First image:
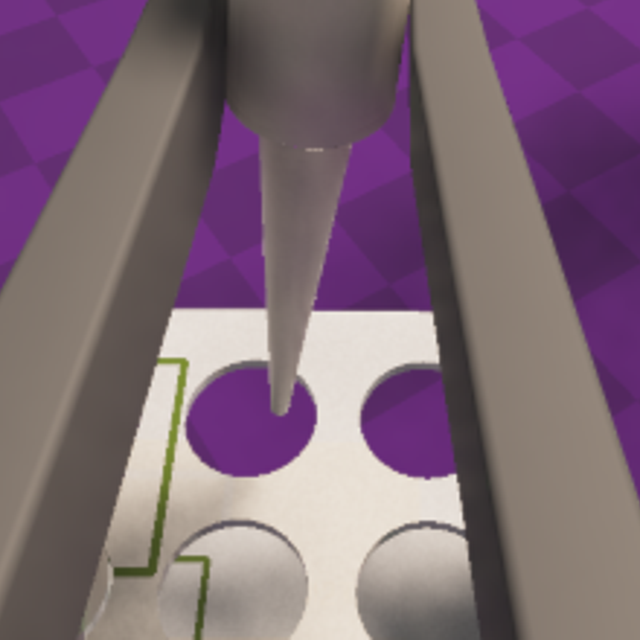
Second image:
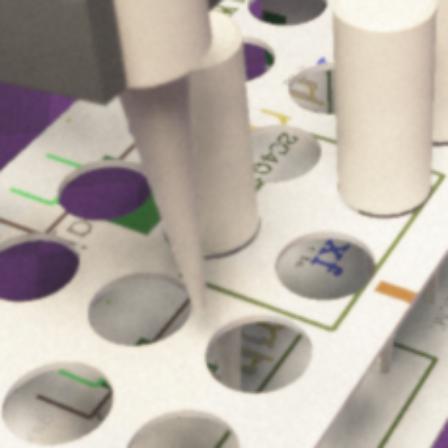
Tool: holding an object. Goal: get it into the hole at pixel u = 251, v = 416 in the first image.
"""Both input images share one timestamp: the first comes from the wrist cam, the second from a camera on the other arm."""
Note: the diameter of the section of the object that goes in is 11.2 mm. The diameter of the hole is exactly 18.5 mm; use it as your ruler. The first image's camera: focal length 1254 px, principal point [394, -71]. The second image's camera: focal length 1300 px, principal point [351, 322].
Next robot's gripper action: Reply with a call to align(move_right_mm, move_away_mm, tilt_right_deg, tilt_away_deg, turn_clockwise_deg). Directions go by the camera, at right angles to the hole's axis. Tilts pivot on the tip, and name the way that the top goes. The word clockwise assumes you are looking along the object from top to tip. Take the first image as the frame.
align(-3.8, 7.8, -5, 0, 0)

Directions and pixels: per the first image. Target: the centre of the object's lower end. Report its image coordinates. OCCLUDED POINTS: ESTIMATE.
[279, 407]

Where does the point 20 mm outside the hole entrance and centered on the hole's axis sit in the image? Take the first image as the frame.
[244, 322]

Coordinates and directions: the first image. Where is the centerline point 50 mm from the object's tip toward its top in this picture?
[307, 117]

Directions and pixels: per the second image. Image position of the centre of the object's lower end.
[199, 306]

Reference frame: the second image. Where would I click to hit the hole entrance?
[258, 353]

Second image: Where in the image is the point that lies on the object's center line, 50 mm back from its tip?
[149, 65]

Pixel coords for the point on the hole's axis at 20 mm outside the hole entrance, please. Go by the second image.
[250, 267]

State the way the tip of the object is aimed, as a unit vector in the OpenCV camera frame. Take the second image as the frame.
[0.04, 0.63, 0.77]

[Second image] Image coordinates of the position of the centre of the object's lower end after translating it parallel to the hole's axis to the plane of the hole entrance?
[207, 357]

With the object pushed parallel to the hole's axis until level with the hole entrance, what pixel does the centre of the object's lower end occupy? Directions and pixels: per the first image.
[282, 464]

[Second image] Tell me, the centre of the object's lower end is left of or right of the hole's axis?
Left

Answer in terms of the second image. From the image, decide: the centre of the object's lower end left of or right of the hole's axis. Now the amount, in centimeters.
Left, 0.9 cm
